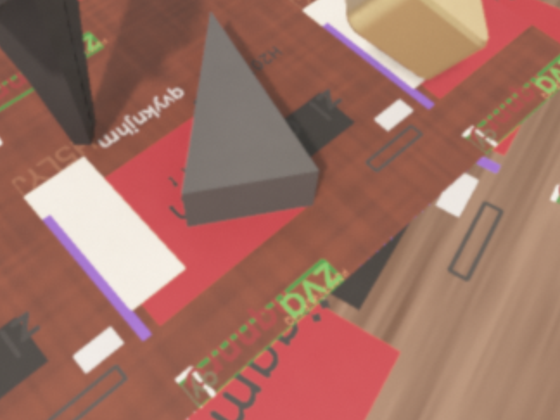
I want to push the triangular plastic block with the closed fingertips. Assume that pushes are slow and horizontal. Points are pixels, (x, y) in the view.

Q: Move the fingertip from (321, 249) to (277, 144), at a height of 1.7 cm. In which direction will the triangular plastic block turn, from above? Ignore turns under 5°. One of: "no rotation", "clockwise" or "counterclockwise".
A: counterclockwise
